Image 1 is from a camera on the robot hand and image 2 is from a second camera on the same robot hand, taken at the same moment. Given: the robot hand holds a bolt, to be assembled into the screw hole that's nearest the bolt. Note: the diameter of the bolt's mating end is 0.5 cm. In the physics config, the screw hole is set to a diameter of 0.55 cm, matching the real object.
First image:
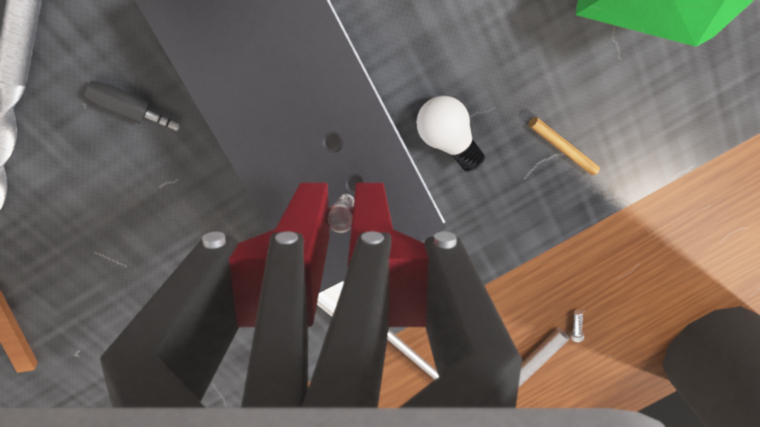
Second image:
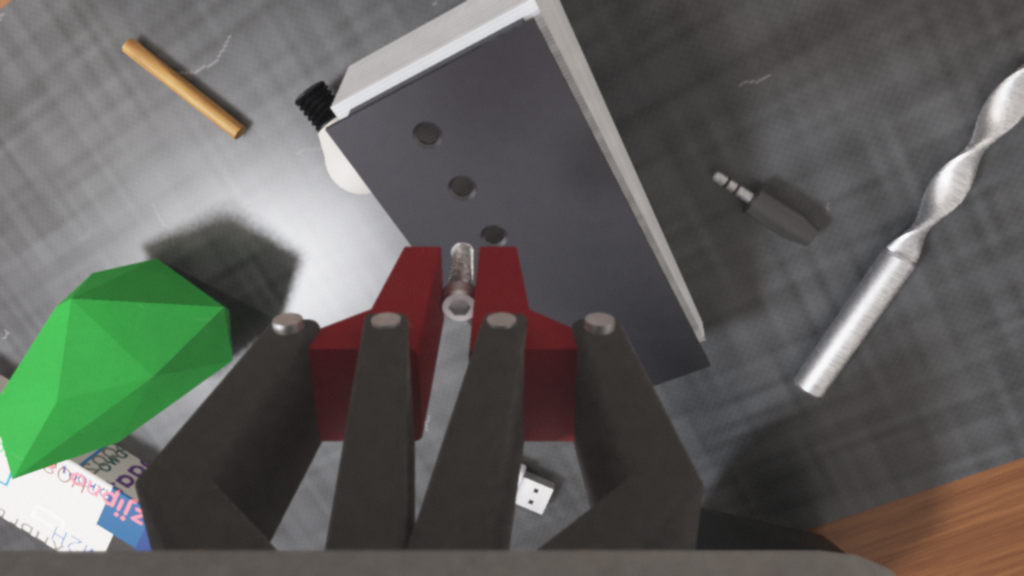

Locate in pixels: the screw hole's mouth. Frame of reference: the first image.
(355, 184)

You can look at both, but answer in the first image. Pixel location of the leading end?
(346, 201)

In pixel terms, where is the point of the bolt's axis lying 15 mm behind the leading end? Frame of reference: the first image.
(342, 213)

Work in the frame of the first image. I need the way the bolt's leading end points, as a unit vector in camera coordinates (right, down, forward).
[0.02, -0.24, 0.97]

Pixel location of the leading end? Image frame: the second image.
(462, 251)

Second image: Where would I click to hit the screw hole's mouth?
(462, 188)

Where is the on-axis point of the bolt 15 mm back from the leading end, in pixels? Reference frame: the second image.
(460, 291)

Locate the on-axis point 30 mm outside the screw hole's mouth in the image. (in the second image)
(455, 258)

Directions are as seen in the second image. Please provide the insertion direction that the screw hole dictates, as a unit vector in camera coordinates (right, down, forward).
[0.00, -0.61, 0.79]

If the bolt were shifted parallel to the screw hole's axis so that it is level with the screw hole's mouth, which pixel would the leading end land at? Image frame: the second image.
(468, 184)

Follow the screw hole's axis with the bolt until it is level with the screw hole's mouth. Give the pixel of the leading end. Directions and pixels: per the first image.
(351, 187)

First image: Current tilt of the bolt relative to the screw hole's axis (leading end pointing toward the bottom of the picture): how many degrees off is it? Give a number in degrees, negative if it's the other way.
-2

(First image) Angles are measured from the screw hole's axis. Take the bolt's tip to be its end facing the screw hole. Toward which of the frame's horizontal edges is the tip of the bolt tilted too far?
Toward the top edge

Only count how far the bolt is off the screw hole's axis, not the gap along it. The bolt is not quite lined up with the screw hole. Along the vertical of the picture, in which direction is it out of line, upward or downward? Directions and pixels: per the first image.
Downward

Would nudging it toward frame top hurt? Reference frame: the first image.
No

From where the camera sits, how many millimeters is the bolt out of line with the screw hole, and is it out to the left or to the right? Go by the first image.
2 mm, to the left

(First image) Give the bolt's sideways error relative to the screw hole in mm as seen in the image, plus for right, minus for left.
-2 mm

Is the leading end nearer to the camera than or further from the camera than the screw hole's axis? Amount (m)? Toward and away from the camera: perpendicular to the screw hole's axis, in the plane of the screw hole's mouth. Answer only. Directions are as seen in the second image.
0.001 m nearer

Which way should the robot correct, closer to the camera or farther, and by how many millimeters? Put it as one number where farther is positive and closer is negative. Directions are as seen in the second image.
+1 mm
